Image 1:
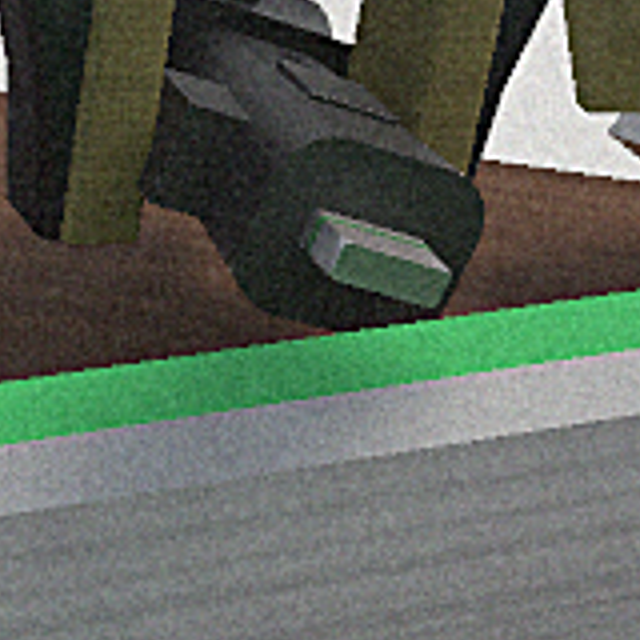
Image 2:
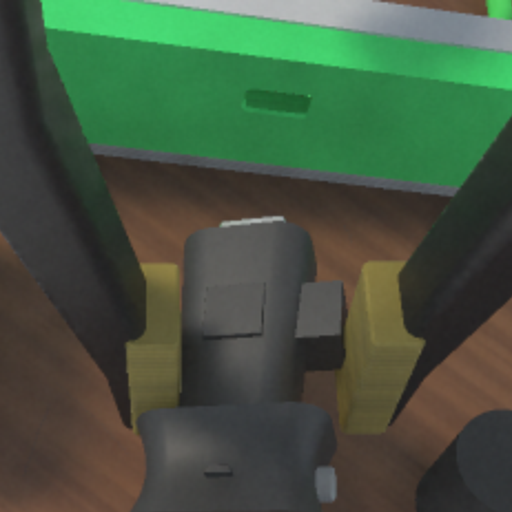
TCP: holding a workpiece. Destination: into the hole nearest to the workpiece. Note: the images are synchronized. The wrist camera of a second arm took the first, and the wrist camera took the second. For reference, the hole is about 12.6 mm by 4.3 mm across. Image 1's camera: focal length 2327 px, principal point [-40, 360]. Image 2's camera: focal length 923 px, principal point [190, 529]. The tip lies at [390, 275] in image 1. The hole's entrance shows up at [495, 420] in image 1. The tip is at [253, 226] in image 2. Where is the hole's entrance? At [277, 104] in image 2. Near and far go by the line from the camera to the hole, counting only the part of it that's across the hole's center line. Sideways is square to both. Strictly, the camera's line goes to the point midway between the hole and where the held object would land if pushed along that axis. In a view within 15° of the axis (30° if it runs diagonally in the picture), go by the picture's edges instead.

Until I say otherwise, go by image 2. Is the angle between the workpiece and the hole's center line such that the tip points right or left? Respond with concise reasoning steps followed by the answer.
Tip at [253, 226]
50 mm back along its center line: [234, 471]
If it were straight, that would be at [255, 469]
The difference has a component of 20.9 px left
At about 6.15 px/mm, that's 20.9 / 6.15 = 3.4 mm
Its back end leans asin(3.4 / 50) = 4° that way, so its tip points right
Final answer: Right
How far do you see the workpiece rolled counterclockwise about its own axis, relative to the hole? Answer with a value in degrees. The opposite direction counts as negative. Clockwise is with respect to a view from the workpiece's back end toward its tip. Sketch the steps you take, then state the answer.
Across its tip, its midline runs from [222, 229] to [285, 222]
Matched to the hole, that would run from [222, 220] to [284, 231]
So it's rolled about 22° counterclockwise
Final answer: 22
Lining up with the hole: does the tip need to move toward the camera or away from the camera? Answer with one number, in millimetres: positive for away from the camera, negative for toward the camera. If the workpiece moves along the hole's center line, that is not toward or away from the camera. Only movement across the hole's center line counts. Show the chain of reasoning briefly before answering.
Image 2: tip at [253, 226], hole at [277, 104]
Image 1: tip at [390, 275], hole at [495, 420]
Let g be the gap along the axis, d the offset away from image 2's camera, and s the offset to the right in image 2
s ≈ -4.8 mm
In image 2 it looks 20.1 mm out along the axis: 0.68 g + 0.74 d + 0.01 s = 20.1
In image 1 it looks 16.0 mm out along the axis: 0.66 g - 0.44 d + 0.61 s = 16.0
Solving: g = 29.0 mm, d = 0.5 mm
Final answer: -0.5
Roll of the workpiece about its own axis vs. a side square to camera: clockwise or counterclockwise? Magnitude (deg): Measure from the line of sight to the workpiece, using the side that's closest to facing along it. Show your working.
Across its tip, its midline runs from [222, 229] to [285, 222]
Square to the camera, that would run from [221, 224] to [285, 228]
So it's rolled about 14° counterclockwise
Final answer: 14° counterclockwise
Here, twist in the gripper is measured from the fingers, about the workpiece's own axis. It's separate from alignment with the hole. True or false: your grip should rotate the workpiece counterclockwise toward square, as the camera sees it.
False
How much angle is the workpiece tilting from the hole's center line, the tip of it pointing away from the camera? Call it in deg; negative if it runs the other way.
-1
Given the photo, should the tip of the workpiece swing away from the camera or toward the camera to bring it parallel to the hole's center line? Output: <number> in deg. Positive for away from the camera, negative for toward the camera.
1
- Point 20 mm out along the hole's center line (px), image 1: [388, 309]
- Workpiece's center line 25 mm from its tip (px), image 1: [298, 172]
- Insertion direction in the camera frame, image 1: [0.27, 0.47, -0.84]
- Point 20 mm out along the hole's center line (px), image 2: [279, 183]
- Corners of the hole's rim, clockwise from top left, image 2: [248, 90], [312, 99], [306, 116], [243, 108]
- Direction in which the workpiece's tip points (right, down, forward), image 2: [0.09, -0.93, 0.36]
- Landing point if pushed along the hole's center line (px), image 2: [252, 108]
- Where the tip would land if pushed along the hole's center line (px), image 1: [544, 431]
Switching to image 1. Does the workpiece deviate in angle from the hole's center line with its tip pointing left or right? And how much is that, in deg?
2° left
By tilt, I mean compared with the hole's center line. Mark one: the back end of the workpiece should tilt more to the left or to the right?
left
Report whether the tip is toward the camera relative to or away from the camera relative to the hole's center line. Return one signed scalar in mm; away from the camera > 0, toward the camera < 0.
4.4
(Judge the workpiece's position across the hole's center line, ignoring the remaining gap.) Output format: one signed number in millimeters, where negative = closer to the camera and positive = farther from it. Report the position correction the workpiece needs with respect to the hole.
-4.4
